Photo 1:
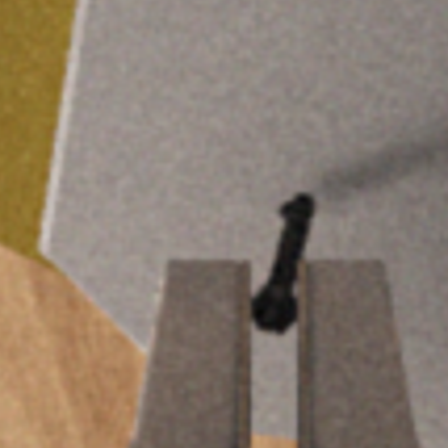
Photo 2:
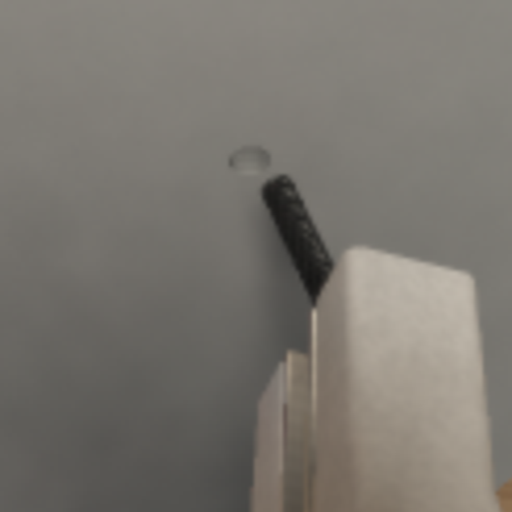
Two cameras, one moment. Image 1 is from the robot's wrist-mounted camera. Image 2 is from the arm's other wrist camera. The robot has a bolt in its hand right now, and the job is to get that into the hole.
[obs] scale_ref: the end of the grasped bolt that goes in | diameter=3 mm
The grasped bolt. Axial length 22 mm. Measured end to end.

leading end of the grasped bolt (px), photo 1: (303, 203)
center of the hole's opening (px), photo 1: (293, 211)
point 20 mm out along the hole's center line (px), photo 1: (295, 340)
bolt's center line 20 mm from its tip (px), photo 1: (276, 302)
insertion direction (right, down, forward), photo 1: [0.00, -0.75, 0.67]
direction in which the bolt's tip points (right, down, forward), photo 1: [0.15, -0.59, 0.79]
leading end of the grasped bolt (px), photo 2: (276, 187)
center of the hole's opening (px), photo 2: (250, 161)
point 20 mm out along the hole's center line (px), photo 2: (271, 358)
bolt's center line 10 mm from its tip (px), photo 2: (317, 271)
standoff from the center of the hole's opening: 1.5 mm
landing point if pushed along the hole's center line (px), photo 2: (275, 174)
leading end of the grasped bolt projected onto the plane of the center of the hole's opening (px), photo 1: (303, 194)

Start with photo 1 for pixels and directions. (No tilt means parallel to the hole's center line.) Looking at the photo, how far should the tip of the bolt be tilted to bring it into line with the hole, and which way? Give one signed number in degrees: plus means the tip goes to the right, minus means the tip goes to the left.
-9°

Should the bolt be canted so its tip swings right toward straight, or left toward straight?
Left

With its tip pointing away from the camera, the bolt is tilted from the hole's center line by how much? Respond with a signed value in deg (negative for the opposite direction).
12

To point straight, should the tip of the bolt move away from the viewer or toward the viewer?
toward

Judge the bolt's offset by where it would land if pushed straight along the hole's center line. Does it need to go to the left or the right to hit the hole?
left

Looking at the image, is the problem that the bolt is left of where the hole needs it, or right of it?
It's right of it.

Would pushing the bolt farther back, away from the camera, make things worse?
No
